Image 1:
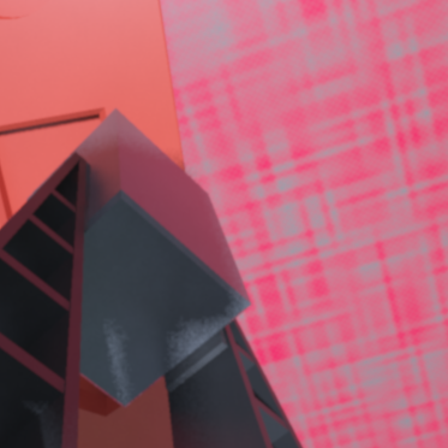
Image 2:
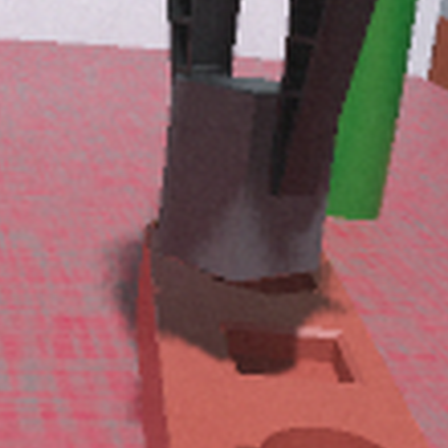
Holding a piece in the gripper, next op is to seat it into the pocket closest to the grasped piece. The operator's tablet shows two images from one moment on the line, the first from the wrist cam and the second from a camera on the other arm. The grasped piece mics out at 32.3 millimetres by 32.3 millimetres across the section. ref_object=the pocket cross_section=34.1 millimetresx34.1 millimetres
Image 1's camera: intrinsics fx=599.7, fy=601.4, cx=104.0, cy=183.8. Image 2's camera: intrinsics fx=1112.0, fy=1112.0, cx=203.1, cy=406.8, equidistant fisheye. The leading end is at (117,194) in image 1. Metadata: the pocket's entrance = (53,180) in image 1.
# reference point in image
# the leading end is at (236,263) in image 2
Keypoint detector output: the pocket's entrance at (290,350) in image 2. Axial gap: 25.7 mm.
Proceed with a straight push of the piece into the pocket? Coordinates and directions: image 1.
No. Tilt the piece's tail end 2 degrees left and 4 degrees to the near side, pivoting on its leading end. Roll it 36 degrees clockwise, as seen from its tail end. Shift the piece 17.9 mm left and 8.7 mm to the far side. Then guide it straight in.
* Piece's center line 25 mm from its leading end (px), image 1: (119,241)
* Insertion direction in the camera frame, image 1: [0.03, -0.32, 0.95]
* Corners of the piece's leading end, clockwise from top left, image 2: (159,253), (239,245), (313,272), (233,283)
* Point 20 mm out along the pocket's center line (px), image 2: (301,286)
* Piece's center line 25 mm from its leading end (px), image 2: (246,175)
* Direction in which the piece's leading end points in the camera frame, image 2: [-0.11, 0.92, 0.38]
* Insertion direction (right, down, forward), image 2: [-0.13, 0.89, 0.44]
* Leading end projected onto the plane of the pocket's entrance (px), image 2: (224,346)
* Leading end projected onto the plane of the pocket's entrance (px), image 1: (118,164)
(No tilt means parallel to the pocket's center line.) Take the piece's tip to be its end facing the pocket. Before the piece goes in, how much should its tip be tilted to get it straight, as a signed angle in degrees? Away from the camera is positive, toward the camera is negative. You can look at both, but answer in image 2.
+4°
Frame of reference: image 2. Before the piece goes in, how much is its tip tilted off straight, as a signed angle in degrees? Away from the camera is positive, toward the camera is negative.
-4°
